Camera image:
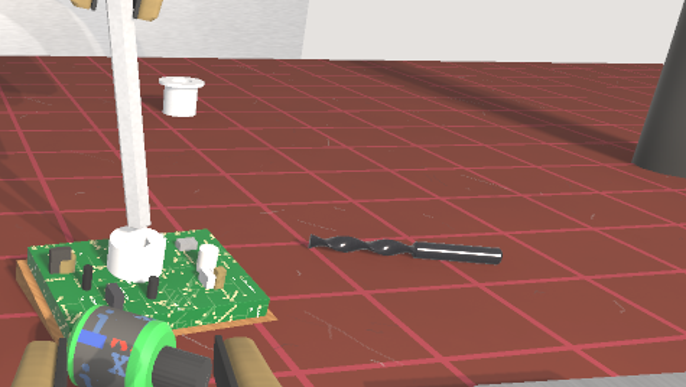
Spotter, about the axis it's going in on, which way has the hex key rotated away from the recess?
Clockwise
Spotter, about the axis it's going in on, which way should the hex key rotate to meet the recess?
Counterclockwise
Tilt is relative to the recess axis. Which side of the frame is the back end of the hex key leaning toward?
Left
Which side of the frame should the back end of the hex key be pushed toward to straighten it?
Right
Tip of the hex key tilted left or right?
Right
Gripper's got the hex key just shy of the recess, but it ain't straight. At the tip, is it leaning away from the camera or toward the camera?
Toward
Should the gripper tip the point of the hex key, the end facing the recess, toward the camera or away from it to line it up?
Away from it
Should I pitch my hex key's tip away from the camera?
Yes.
